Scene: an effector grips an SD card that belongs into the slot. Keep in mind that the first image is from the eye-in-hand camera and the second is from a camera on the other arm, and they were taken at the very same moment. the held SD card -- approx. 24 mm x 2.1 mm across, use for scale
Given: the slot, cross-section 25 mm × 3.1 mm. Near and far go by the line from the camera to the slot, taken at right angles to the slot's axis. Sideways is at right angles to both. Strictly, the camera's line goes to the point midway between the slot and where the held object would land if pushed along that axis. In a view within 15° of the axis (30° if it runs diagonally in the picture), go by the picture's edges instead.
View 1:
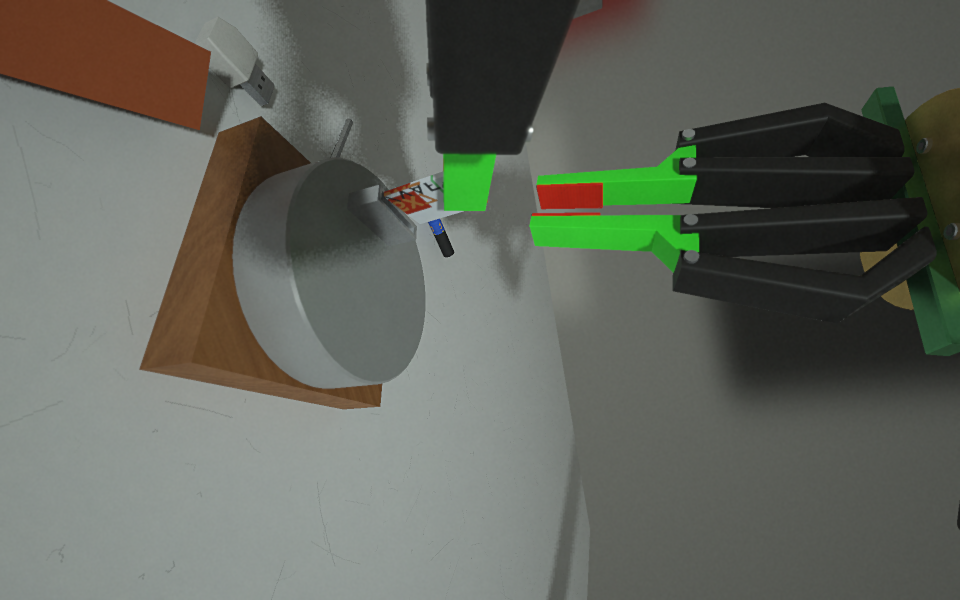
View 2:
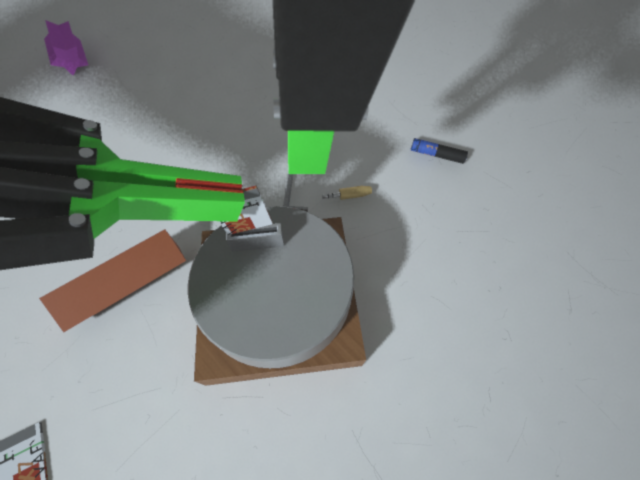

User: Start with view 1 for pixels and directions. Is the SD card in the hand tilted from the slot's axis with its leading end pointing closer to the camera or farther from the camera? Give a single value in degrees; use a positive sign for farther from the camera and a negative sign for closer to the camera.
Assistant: 4
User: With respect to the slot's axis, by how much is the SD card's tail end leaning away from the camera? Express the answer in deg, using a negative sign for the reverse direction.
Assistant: -4
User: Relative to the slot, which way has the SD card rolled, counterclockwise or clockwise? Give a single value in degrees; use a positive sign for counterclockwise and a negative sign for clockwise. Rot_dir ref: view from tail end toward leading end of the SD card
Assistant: 6
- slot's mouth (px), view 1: [399, 214]
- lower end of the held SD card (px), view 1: [402, 209]
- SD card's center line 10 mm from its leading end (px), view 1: [423, 202]
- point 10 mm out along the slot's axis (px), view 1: [421, 208]
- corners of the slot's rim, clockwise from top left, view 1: [382, 192], [414, 227], [414, 233], [381, 199]
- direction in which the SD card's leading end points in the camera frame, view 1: [-0.90, 0.17, 0.39]
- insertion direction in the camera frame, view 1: [-0.94, 0.15, 0.31]
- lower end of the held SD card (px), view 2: [250, 228]
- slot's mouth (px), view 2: [253, 231]
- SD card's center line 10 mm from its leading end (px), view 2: [244, 218]
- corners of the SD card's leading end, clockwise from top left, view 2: [228, 231], [271, 221], [272, 224], [228, 235]
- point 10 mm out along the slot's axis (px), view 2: [250, 221]
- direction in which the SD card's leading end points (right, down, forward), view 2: [0.10, 0.46, 0.88]
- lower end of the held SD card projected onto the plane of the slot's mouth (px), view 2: [251, 230]
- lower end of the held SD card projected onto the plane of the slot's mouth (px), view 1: [397, 210]
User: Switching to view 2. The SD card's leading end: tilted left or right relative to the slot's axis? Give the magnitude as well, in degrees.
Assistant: 5° right
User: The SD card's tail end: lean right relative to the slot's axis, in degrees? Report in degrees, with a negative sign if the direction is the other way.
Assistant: -5
